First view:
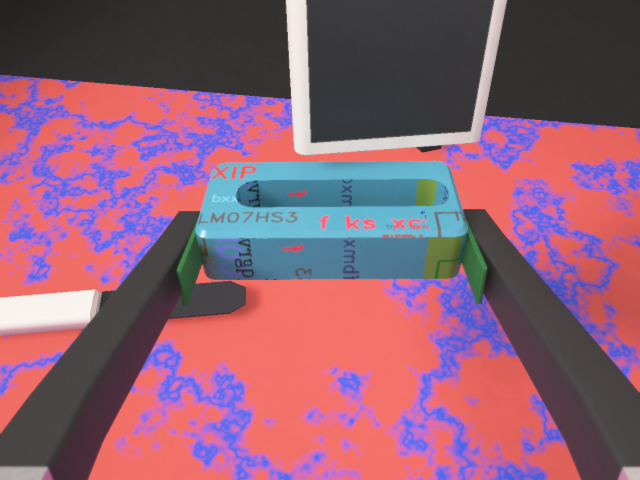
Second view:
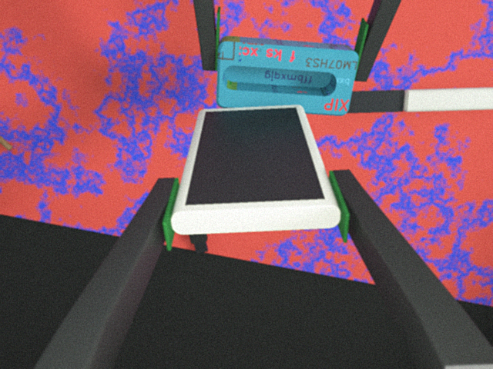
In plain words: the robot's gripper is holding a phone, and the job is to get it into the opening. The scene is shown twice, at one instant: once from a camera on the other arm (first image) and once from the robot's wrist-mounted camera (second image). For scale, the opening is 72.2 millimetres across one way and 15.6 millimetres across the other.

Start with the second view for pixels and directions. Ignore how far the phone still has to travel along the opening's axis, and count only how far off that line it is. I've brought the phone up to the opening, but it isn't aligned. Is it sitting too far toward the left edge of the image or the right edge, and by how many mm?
The left edge, 21.2 mm
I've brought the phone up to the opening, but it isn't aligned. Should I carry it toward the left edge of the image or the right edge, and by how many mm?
The right edge, 21.2 mm
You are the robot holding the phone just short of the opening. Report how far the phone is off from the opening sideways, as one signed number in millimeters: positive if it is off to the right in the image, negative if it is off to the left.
-21.2 mm
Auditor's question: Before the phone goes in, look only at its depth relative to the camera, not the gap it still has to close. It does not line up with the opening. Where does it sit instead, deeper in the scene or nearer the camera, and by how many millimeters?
Deeper in the scene, 16.8 mm
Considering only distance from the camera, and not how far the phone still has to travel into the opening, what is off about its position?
It is too far from the camera
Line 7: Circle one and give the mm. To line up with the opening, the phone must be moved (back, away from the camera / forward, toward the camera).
Forward, toward the camera, 16.8 mm
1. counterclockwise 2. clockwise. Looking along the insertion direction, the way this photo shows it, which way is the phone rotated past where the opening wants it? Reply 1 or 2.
1
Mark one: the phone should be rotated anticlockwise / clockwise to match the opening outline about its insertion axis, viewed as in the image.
clockwise
